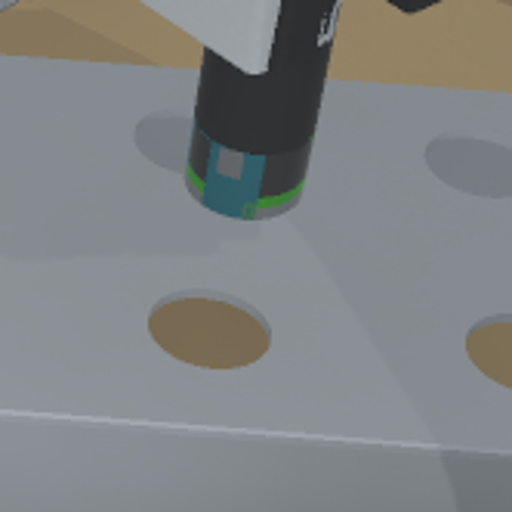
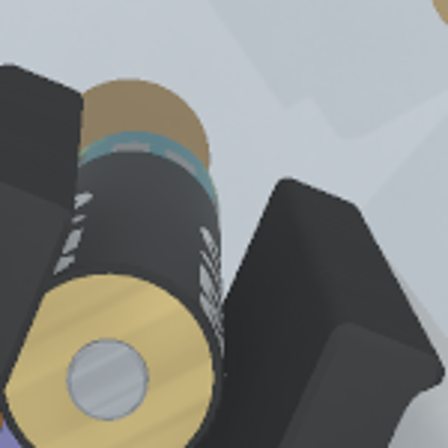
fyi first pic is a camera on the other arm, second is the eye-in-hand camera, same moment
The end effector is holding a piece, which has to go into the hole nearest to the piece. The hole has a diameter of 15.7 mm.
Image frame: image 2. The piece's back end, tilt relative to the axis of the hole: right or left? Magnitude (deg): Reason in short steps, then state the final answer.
Tip at (135, 213)
50 mm back along its center line: (108, 376)
If it were straight, that would be at (143, 391)
The difference has a component of 35.7 px left
At about 16.31 px/mm, that's 35.7 / 16.31 = 2.2 mm
Its back end leans asin(2.2 / 50) = 3° that way, so its tip points right
Final answer: left, 3°

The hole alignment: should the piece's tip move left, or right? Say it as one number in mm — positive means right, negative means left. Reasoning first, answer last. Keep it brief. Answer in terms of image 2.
Tip at (135, 213), hole at (128, 160)
Gap along the axis ≈ 22.4 mm
Pushed straight in, it lands at (133, 162)
Its miss has a component of 5.1 px right
Scale that way ≈ 10.45 px/mm
Offset = 5.1 / 10.45 = 0.5 mm
Final answer: -0.5
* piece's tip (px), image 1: (243, 184)
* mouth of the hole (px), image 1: (209, 328)
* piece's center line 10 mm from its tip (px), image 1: (255, 118)
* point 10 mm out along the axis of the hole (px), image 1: (222, 266)
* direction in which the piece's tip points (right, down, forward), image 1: [0.00, 0.73, 0.69]
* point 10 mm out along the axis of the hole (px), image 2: (129, 181)
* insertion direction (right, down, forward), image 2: [0.00, -0.25, 0.97]
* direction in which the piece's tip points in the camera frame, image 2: [0.04, -0.24, 0.97]
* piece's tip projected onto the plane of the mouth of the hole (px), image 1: (212, 326)
